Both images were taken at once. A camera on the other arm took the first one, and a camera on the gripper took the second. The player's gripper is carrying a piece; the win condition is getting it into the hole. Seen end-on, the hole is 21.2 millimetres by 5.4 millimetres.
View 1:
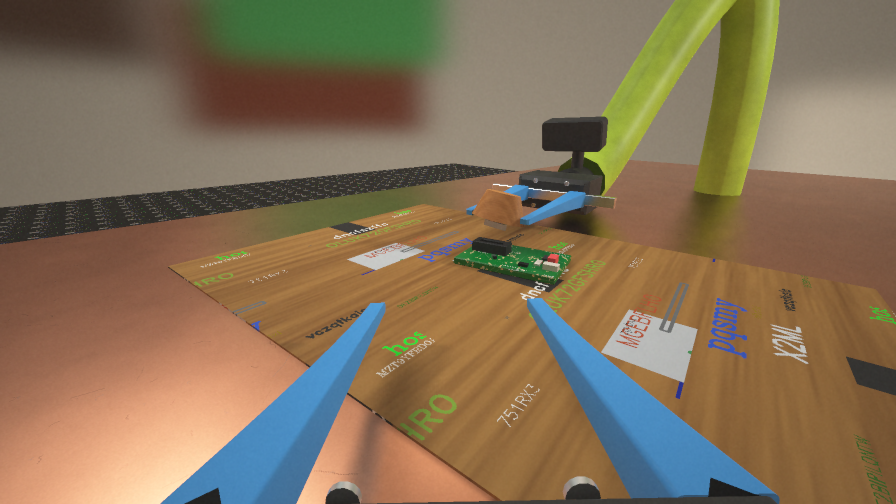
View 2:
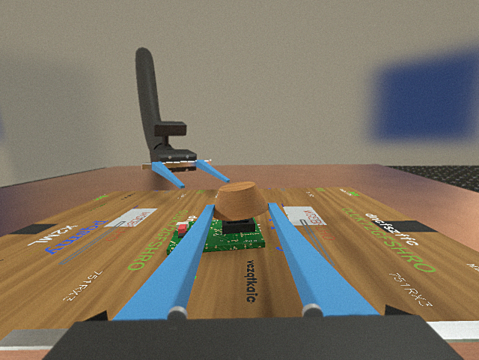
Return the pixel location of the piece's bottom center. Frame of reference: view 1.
x=495, y=227
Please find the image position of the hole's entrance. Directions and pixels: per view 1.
x=492, y=241
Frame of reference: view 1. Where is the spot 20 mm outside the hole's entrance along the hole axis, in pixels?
x=493, y=217
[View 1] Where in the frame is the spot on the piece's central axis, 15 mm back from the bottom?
x=499, y=210
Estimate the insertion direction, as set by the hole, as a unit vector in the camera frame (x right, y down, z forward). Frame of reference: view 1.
[-0.01, 0.94, 0.34]
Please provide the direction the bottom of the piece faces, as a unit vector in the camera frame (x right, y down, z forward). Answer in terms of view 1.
[-0.19, 0.94, 0.27]
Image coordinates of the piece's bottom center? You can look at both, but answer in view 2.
x=242, y=218
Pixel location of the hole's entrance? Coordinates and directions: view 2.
x=237, y=221
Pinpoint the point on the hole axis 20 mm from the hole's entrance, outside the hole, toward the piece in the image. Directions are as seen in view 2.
x=237, y=200
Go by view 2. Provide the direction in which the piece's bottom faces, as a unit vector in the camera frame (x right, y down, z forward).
[0.14, 0.93, 0.34]
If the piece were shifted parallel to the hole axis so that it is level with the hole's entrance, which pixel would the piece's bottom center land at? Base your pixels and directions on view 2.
x=242, y=227
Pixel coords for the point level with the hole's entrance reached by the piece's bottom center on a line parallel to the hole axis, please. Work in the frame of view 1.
x=495, y=236
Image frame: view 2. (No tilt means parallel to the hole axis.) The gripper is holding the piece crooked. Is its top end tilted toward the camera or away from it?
toward
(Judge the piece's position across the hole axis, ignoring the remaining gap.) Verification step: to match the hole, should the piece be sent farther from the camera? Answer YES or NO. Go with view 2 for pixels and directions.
YES
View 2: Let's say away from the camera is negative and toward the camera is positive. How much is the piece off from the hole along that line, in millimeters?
+12.3 mm
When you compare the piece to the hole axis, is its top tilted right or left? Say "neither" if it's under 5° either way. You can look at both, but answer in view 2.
Left
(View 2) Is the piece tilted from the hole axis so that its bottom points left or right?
Right
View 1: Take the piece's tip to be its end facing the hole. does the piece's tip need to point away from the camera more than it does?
yes
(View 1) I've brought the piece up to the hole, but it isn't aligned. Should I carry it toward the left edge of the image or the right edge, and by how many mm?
The left edge, 2.2 mm
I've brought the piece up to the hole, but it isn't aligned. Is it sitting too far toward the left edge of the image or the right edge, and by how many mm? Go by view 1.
The right edge, 2.2 mm
